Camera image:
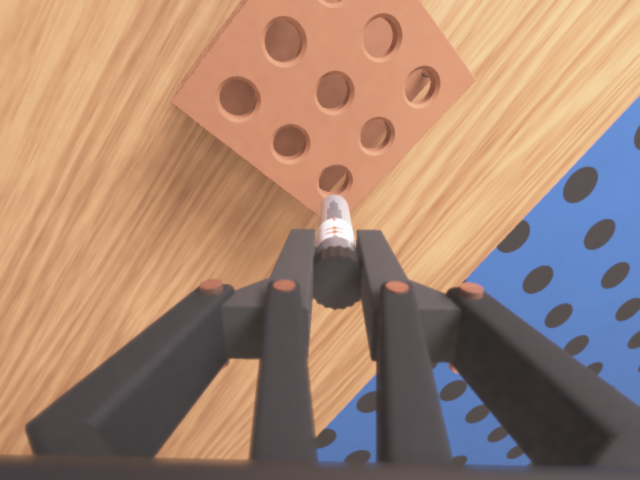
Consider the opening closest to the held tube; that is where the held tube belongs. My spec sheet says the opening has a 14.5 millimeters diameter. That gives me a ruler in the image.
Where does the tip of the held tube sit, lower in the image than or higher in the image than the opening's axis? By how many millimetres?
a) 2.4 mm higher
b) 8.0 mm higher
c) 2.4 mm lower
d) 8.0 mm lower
d

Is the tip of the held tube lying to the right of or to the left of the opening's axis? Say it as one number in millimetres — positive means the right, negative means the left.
-3.3

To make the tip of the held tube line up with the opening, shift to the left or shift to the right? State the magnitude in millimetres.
Right, 3.3 mm

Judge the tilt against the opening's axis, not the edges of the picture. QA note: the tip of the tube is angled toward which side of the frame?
Right

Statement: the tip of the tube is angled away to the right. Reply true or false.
true

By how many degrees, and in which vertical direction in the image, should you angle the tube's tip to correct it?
10° up

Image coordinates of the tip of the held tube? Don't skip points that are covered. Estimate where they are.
(333, 208)

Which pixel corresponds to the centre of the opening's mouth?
(334, 182)

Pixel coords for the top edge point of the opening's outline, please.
(335, 167)

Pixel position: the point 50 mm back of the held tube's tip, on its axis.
(335, 249)

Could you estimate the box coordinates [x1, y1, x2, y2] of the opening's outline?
[319, 167, 349, 197]

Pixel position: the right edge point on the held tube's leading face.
(346, 208)

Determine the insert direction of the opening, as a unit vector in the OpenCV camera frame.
[-0.24, -0.48, 0.84]

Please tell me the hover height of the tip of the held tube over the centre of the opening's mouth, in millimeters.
10.4 mm

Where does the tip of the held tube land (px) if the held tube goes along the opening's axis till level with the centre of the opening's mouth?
(327, 199)

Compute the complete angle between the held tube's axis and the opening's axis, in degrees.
18°
